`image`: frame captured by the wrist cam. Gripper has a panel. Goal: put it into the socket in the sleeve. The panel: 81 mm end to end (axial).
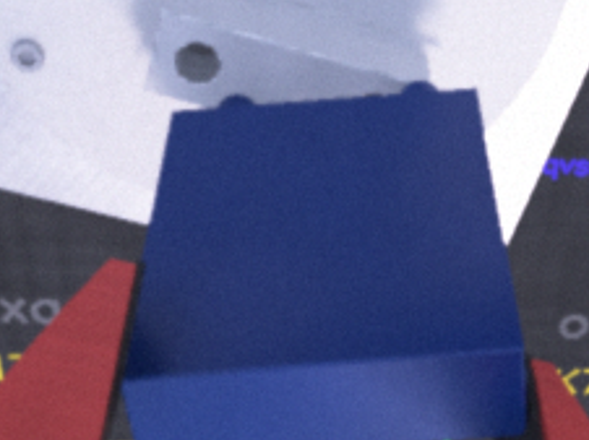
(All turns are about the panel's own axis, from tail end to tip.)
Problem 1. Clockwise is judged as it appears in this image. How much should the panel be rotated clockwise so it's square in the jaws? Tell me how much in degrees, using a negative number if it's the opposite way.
+22

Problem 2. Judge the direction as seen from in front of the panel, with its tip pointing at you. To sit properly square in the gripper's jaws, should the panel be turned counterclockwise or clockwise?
counterclockwise

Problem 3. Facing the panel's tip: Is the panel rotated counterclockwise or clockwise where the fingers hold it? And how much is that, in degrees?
22° clockwise

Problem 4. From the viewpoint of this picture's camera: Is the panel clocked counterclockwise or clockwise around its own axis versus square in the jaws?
counterclockwise
